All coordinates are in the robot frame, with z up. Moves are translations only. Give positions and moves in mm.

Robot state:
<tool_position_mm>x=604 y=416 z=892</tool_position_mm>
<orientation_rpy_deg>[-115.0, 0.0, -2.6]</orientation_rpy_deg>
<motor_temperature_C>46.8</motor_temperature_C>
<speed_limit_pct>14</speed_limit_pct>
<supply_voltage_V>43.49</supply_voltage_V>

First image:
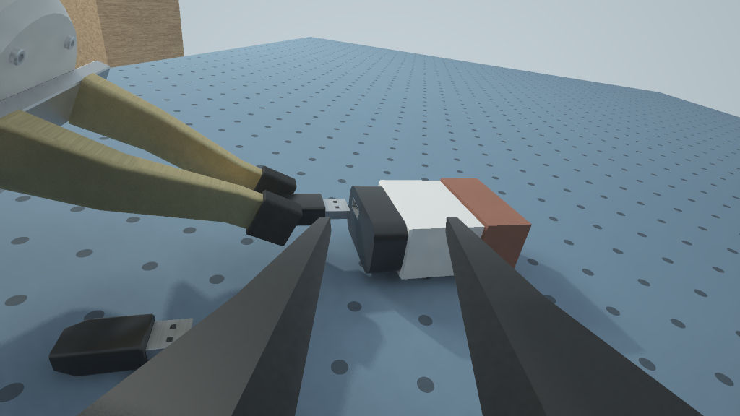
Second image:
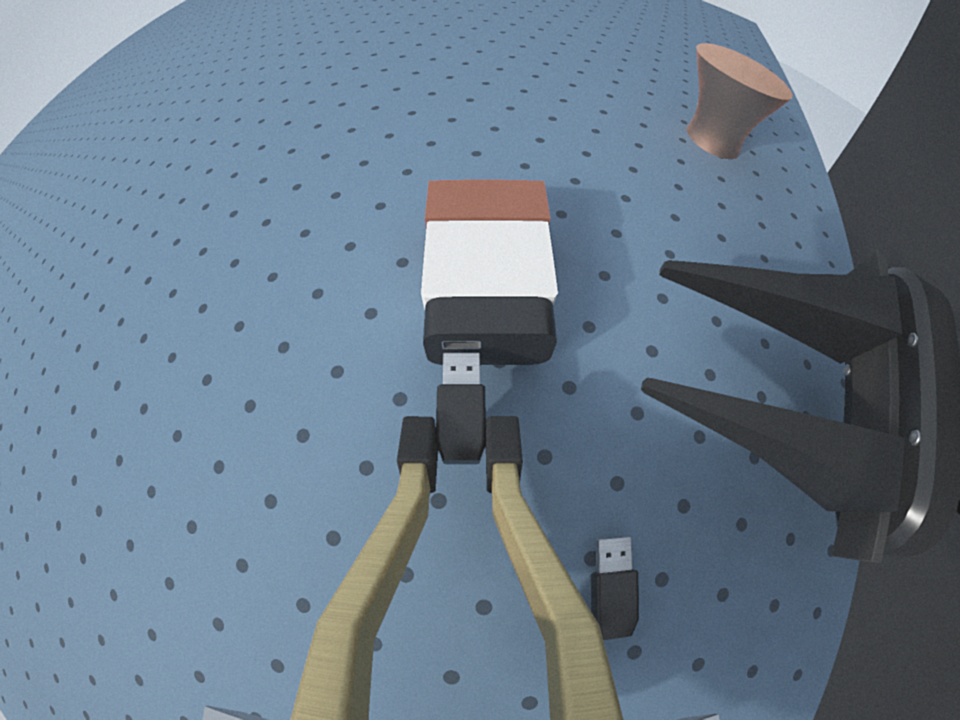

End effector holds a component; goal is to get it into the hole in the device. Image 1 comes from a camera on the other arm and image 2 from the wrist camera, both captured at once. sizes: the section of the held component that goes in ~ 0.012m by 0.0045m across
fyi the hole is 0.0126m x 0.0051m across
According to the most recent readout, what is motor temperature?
46.8 C
